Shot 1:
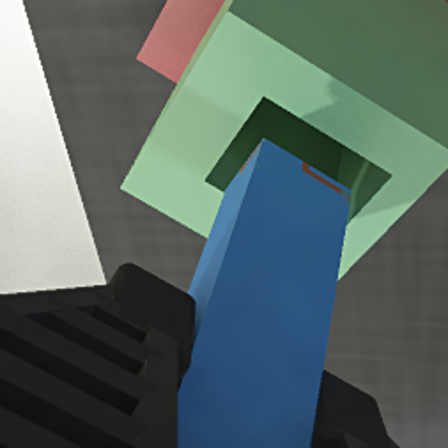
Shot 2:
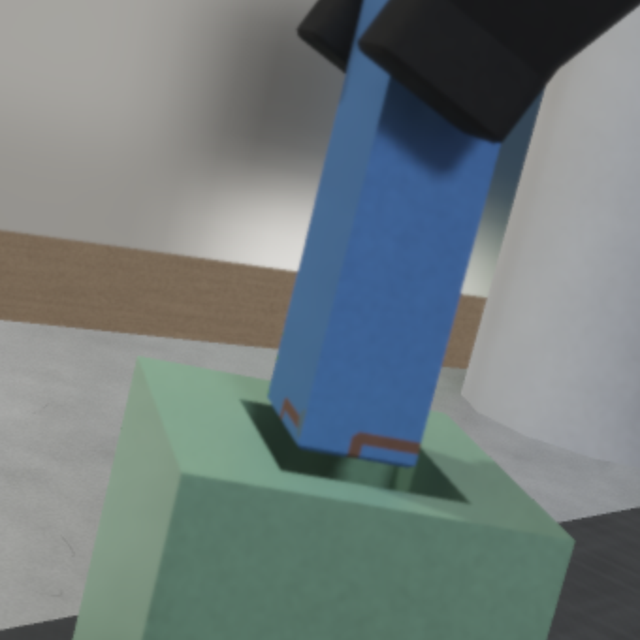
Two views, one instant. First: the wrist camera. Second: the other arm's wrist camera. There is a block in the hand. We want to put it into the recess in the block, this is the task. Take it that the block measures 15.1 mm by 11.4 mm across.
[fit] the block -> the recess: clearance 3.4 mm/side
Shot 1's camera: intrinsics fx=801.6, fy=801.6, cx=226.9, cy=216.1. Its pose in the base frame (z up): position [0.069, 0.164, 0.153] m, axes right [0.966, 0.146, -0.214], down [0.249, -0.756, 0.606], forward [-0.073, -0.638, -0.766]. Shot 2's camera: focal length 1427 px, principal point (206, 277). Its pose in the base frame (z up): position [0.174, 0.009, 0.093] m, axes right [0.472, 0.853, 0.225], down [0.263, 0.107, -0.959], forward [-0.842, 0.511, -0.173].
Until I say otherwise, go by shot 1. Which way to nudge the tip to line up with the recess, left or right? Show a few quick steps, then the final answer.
Tip at (288, 188), recess at (295, 178)
Gap along the axis ≈ 1.2 mm
Pushed straight in, it lands at (289, 183)
Its miss has a component of 4.3 px left
Scale that way ≈ 6.74 px/mm
Offset = 4.3 / 6.74 = 0.6 mm
Answer: right
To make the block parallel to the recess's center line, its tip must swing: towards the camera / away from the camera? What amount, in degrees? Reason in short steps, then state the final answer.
Tip at (288, 188)
30 mm back along its center line: (249, 334)
If it were straight, that would be at (248, 333)
The difference has a component of 0.5 px away from the camera
At about 5.71 px/mm, that's 0.5 / 5.71 = 0.1 mm
Its tail end leans asin(0.1 / 30) = 0° that way
Answer: 0°
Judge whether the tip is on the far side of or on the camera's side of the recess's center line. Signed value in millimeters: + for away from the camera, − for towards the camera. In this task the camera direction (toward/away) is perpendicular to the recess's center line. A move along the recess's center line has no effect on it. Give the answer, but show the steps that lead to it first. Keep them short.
Shot 1: tip at (288, 188), recess at (295, 178)
Shot 2: tip at (336, 434), recess at (347, 448)
Let g be the gap along the axis, d the offset away from shot 1's camera, and s the offset to the right in shot 1
s ≈ -0.6 mm
In shot 1 it looks 1.7 mm out along the axis: 0.59 g + 0.81 d = 1.7
In shot 2 it looks 1.0 mm out along the axis: 0.96 g - 0.16 d - 0.21 s = 1.0
Solving: g = 1.1 mm, d = 1.3 mm
Answer: 1.3
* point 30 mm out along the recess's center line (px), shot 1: (257, 320)
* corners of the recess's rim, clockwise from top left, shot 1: (263, 95), (393, 175), (323, 250), (203, 180)
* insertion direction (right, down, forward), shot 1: [0.21, -0.61, 0.77]
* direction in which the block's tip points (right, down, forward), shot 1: [0.21, -0.61, 0.76]
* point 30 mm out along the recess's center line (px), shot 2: (425, 147)
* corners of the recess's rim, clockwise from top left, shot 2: (239, 398), (404, 429), (471, 504), (280, 470)
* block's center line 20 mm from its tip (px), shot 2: (387, 235)
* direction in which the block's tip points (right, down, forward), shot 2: [-0.22, 0.96, 0.18]
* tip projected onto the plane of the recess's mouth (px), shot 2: (333, 445)
